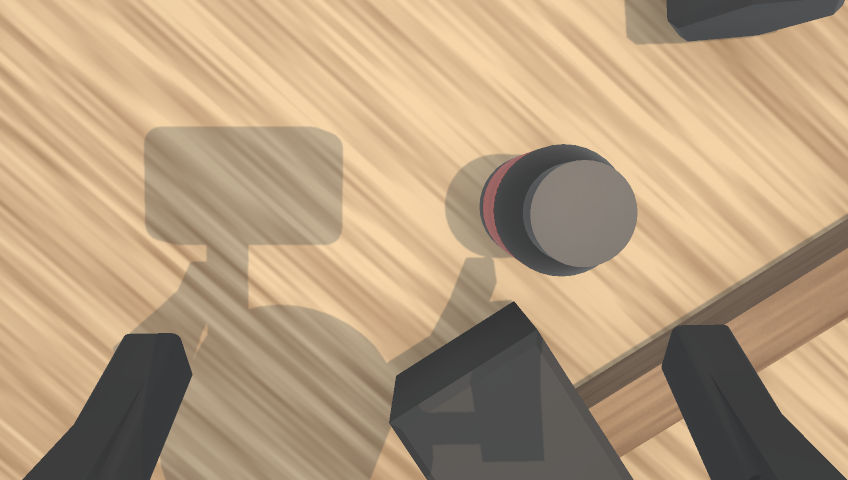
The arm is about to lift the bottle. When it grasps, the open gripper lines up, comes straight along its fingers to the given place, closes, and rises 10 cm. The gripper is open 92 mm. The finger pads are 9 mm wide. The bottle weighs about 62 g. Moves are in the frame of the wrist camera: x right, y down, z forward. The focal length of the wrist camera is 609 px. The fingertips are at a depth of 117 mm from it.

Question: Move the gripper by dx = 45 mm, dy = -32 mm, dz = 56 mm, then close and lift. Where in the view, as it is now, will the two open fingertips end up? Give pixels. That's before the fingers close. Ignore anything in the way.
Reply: [422, 206] and [745, 201]

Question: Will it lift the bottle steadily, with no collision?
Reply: Yes
